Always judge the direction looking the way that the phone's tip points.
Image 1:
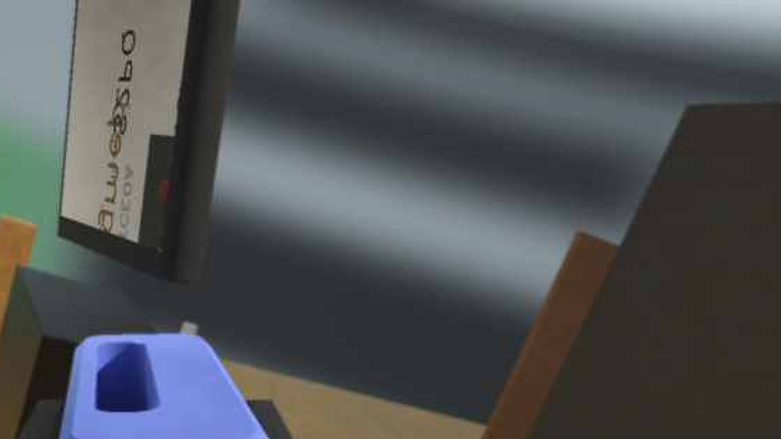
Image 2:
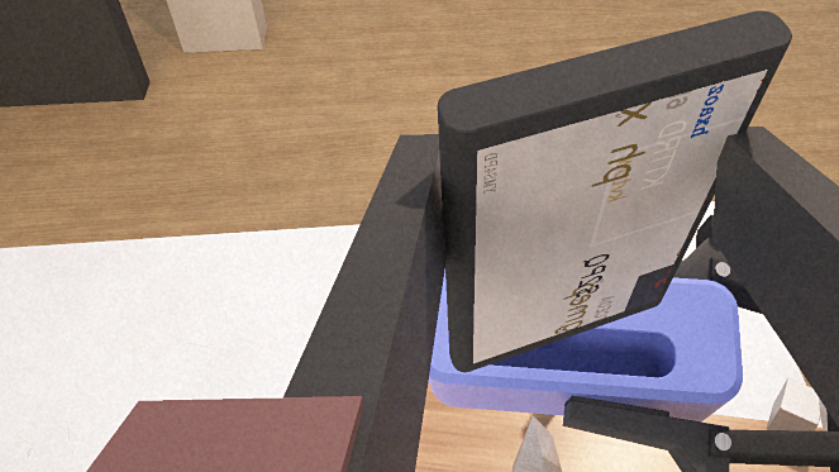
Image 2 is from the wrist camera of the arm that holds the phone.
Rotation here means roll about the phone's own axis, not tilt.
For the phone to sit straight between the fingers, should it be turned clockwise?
Yes
